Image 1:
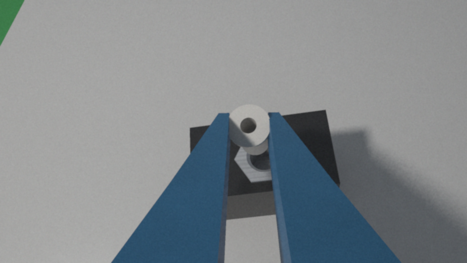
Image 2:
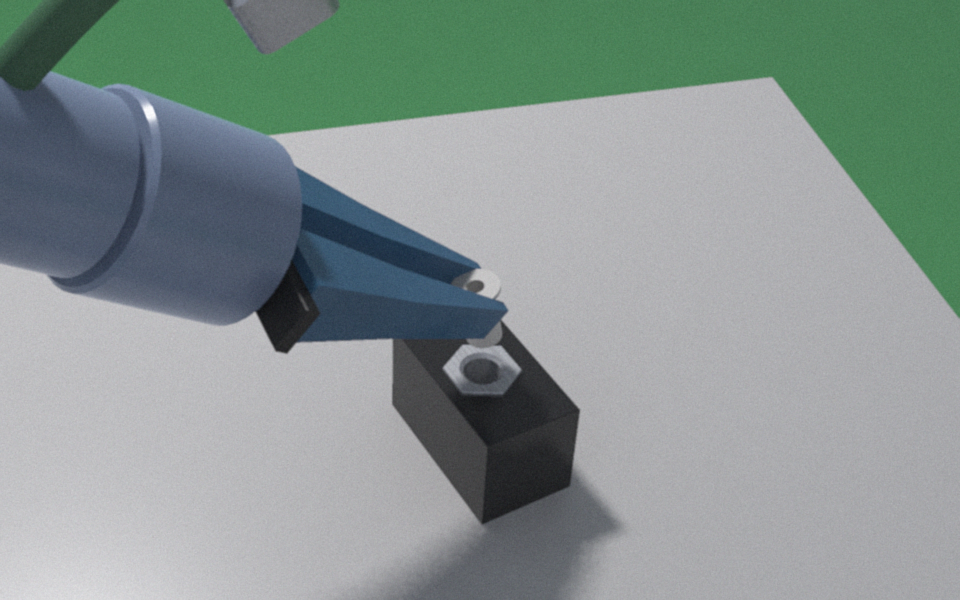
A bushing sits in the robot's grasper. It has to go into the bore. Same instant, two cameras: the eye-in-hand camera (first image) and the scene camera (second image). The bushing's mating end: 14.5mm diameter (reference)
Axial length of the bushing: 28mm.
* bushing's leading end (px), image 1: (255, 141)
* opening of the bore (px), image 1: (263, 155)
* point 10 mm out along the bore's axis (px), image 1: (262, 147)
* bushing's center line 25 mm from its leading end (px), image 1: (249, 127)
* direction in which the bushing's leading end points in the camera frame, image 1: [0.16, 0.27, 0.95]
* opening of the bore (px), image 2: (482, 368)
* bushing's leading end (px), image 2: (484, 335)
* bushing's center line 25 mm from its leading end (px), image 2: (476, 291)
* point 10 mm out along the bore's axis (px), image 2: (483, 350)
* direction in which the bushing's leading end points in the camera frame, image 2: [0.12, 0.70, 0.71]
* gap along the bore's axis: 15.4 mm
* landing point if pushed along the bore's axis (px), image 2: (482, 362)
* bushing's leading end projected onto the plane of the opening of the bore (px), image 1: (258, 153)
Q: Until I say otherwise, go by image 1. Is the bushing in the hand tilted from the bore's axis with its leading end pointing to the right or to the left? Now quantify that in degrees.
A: right, 2.7°
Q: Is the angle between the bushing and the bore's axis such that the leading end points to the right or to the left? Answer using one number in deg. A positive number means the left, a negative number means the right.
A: -2.7
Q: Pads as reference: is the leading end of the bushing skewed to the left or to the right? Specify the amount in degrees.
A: right, 7.6°
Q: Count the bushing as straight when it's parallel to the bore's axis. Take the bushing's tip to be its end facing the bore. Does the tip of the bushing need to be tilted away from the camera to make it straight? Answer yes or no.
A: no
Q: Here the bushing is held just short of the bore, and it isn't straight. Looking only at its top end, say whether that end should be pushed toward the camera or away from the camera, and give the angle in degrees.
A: Away from the camera, 10.2°
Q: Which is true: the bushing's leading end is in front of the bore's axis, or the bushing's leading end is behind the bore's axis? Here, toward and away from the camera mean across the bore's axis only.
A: behind
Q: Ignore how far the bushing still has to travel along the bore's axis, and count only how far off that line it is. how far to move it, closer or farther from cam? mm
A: closer, 2.1 mm
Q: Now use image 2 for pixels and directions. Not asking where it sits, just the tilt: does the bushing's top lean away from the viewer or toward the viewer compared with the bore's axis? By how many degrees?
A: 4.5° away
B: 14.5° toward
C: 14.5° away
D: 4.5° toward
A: D
